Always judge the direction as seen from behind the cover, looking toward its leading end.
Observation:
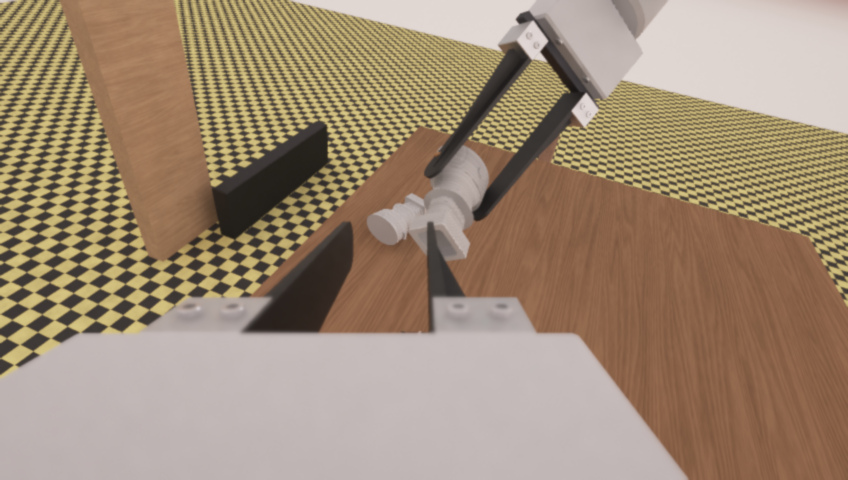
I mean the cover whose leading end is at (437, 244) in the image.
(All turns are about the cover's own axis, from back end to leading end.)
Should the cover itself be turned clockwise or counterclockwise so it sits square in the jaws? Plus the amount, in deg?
Clockwise, 14°
